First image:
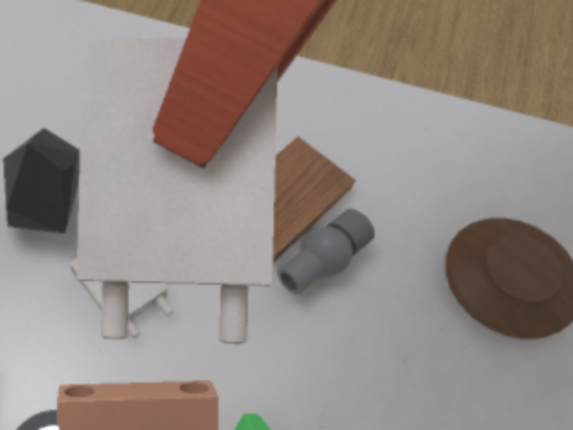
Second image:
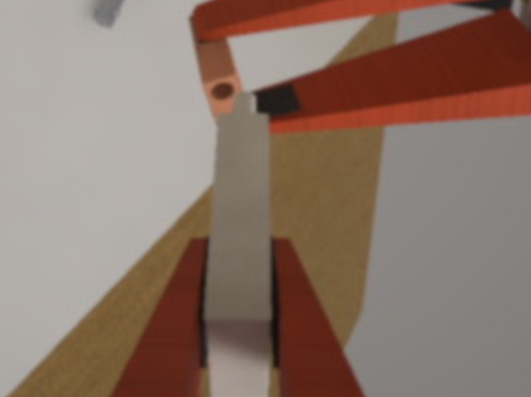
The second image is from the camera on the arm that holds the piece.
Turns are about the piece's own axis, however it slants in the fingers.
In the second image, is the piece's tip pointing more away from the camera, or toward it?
away
